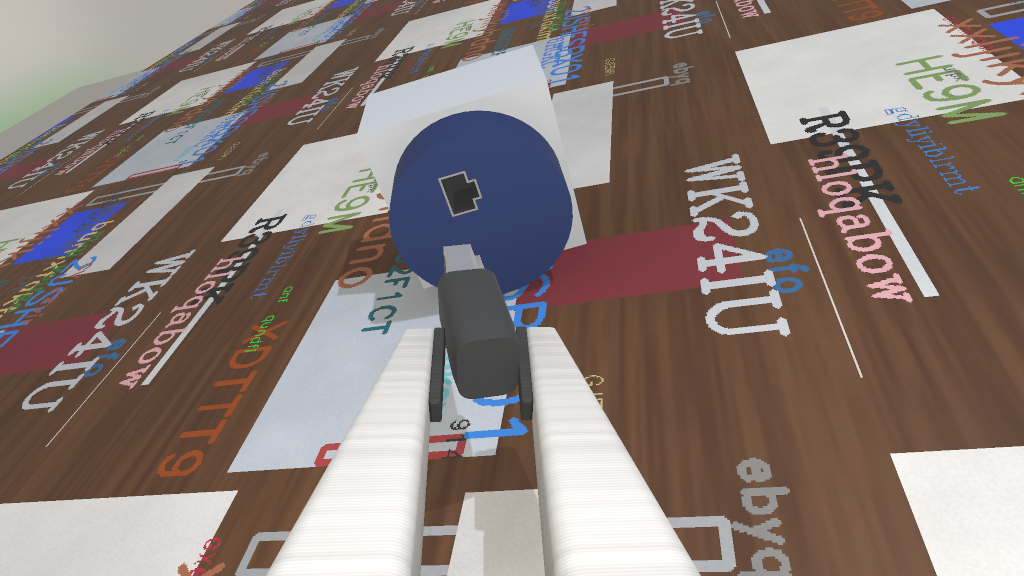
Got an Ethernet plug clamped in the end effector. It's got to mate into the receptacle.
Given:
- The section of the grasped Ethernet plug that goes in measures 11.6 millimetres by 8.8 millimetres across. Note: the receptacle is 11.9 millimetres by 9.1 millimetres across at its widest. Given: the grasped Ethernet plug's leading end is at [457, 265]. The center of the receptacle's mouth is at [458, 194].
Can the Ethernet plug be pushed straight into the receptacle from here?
No. Swing the Ethernet plug's rear end 8° left and 3° away from the camera, pivoting on its tip. Turn it 17° counterclockwise, as seen from its rear end. Shift the Ethernet plug 1 mm right and 1 mm towards the camera. Then push it straight in.
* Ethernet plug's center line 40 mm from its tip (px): [487, 364]
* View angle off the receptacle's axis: 27°
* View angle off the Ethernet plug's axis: 31°
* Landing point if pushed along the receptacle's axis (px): [455, 196]
